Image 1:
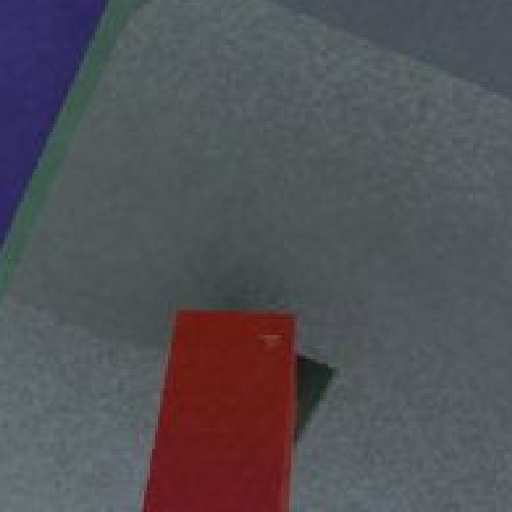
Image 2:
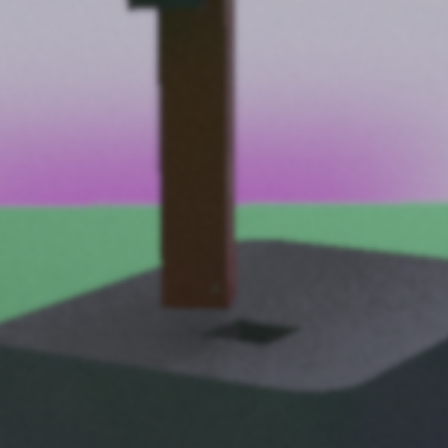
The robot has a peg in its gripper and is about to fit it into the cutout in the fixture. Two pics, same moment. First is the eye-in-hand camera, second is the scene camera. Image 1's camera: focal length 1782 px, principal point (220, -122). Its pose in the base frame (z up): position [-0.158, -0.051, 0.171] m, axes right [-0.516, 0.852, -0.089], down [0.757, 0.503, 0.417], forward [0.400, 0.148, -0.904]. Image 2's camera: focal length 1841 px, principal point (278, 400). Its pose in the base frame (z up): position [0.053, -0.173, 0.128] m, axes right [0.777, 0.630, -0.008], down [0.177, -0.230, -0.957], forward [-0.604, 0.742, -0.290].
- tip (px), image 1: (237, 358)
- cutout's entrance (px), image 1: (252, 393)
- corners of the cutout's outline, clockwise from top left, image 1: (218, 325), (336, 371), (286, 460), (171, 416)
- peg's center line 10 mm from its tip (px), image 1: (223, 467)
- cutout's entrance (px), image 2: (252, 331)
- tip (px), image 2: (199, 301)
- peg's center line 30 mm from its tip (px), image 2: (196, 42)
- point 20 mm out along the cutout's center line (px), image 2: (250, 162)
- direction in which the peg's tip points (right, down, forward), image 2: [0.00, 0.96, 0.29]
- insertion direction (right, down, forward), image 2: [0.01, 0.96, 0.29]
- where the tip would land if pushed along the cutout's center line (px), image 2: (199, 331)
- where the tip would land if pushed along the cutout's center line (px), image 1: (241, 323)
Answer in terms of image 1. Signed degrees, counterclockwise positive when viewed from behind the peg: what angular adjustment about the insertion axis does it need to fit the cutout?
-24
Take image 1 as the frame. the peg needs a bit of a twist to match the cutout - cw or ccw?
cw
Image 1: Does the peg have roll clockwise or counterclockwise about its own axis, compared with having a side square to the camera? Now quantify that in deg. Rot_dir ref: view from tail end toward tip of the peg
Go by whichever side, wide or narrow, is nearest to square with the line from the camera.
counterclockwise, 7°
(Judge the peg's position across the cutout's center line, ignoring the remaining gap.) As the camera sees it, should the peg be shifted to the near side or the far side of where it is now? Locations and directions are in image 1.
the far side
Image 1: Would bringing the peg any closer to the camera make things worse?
Yes
